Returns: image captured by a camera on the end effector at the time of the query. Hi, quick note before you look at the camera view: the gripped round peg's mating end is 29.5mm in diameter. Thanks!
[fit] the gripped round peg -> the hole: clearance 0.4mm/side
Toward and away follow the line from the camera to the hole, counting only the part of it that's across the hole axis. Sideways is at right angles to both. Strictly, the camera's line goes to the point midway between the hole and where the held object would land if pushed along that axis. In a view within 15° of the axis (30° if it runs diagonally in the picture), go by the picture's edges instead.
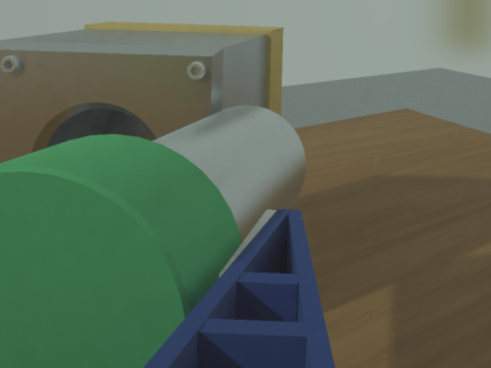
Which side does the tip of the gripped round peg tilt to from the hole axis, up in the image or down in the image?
Down
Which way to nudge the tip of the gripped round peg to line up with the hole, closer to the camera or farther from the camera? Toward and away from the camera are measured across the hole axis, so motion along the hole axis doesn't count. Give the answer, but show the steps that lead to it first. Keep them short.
Tip at [245, 166], hole at [96, 170]
Gap along the axis ≈ 2.6 mm
Pushed straight in, it lands at [249, 162]
Its miss has a component of 129.1 px closer to the camera
Scale that way ≈ 3.96 px/mm
Offset = 129.1 / 3.96 = 32.6 mm
Answer: Farther
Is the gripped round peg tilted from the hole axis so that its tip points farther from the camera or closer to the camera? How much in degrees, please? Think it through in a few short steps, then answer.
Tip at [245, 166]
50 mm back along its center line: [126, 260]
If it were straight, that would be at [125, 283]
The difference has a component of 12.8 px closer to the camera
At about 6.61 px/mm, that's 12.8 / 6.61 = 1.9 mm
Its tail end leans asin(1.9 / 50) = 2° that way, so its tip points farther from the camera
Answer: 2 degrees farther
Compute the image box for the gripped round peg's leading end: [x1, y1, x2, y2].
[185, 105, 305, 227]
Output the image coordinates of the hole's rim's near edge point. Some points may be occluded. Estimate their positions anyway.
[145, 136]
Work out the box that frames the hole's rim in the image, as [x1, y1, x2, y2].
[37, 110, 156, 230]
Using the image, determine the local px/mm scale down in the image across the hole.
4.0
